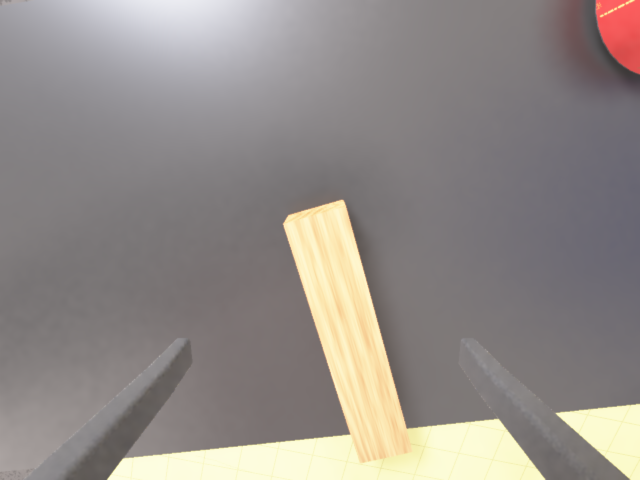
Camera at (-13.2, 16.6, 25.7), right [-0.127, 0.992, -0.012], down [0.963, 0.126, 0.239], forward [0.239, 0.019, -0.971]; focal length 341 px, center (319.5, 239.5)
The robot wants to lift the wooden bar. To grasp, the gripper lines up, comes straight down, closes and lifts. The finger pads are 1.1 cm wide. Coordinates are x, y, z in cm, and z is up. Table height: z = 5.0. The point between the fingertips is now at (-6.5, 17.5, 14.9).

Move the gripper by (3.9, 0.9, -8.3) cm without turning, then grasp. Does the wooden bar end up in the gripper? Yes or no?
Yes

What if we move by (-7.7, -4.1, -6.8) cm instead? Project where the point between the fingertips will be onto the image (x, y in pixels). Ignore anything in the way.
(263, 127)

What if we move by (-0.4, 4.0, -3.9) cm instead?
(411, 307)
